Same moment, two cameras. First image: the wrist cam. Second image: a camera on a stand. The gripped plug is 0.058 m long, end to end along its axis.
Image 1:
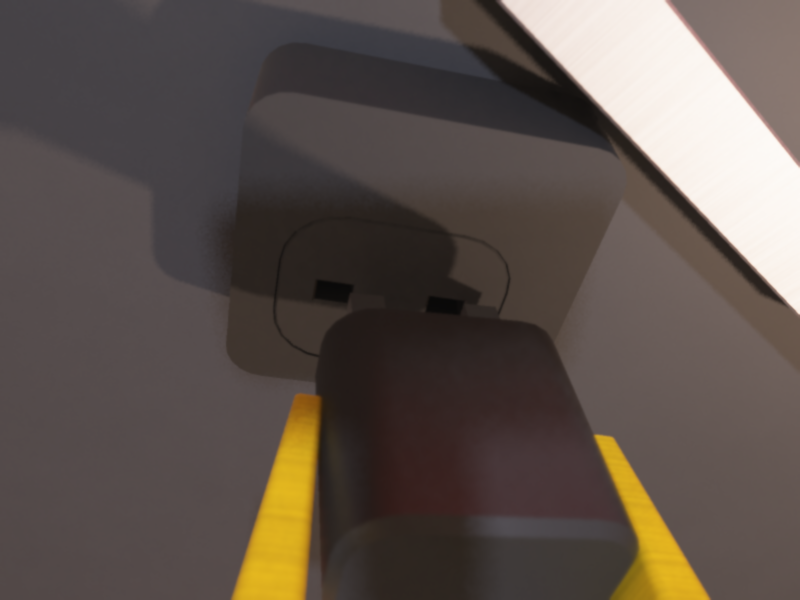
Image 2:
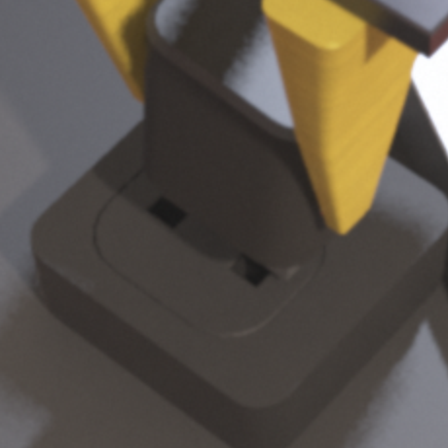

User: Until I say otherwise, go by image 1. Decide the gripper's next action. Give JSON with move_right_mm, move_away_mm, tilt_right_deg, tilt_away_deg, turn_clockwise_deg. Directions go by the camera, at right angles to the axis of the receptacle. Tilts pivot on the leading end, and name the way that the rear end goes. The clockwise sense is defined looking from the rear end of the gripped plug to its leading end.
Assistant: {"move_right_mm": -6.1, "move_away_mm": 1.2, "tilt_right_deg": -5, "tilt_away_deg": 2, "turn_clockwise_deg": 0}
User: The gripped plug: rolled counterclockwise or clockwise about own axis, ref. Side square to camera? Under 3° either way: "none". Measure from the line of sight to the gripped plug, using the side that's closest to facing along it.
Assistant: clockwise
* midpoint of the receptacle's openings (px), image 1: (389, 301)
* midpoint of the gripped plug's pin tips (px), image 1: (421, 306)
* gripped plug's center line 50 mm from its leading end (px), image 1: (472, 532)
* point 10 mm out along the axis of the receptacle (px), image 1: (390, 335)
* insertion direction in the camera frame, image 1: [-0.03, -0.64, 0.77]
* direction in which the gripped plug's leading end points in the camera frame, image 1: [-0.11, -0.61, 0.79]
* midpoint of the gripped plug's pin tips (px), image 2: (237, 235)
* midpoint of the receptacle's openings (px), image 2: (208, 239)
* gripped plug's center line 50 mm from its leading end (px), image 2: (257, 75)
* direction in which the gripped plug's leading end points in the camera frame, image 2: [-0.07, 0.43, 0.90]
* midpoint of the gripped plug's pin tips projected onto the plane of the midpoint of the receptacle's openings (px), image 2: (238, 245)
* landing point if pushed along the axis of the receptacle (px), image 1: (420, 294)
